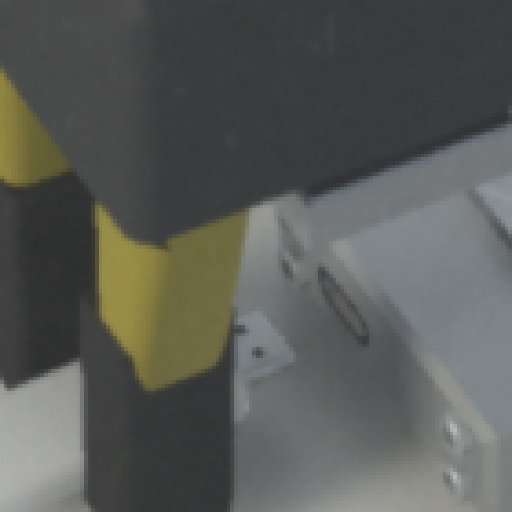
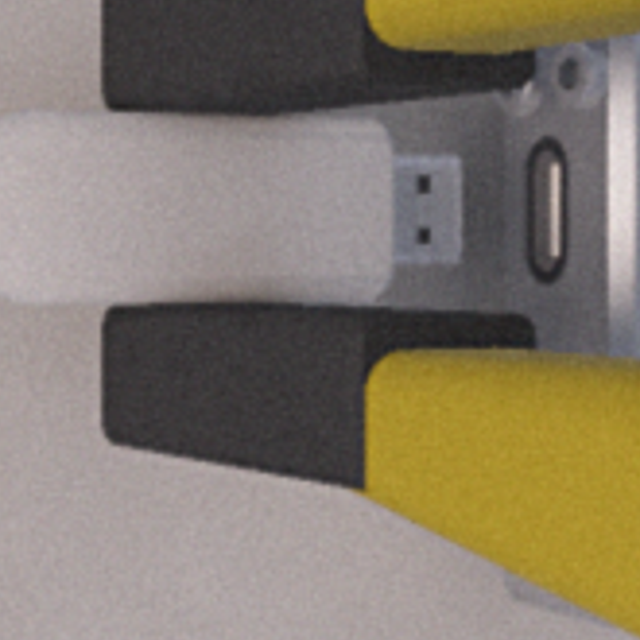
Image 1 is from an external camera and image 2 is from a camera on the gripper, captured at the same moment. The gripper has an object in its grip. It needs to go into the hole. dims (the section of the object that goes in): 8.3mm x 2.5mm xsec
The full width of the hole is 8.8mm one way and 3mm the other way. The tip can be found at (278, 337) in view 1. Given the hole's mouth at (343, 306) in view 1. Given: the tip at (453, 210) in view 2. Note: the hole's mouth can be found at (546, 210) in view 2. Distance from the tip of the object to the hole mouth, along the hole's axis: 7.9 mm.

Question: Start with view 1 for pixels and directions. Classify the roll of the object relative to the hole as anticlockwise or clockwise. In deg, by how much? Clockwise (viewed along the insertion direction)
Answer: 0°

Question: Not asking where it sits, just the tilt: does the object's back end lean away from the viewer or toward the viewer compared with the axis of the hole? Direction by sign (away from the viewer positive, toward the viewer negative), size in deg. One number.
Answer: 0

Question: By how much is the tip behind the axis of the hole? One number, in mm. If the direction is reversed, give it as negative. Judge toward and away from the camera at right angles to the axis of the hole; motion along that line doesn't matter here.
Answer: 0.1
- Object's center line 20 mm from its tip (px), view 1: (108, 412)
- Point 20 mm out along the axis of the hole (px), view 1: (175, 380)
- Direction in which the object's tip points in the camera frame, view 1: [0.85, -0.41, 0.34]
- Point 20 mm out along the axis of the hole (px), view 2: (308, 208)
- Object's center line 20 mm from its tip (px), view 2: (206, 208)
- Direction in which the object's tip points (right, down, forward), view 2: [0.93, 0.00, 0.36]
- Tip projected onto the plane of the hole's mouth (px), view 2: (545, 211)
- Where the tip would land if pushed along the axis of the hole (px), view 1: (343, 307)
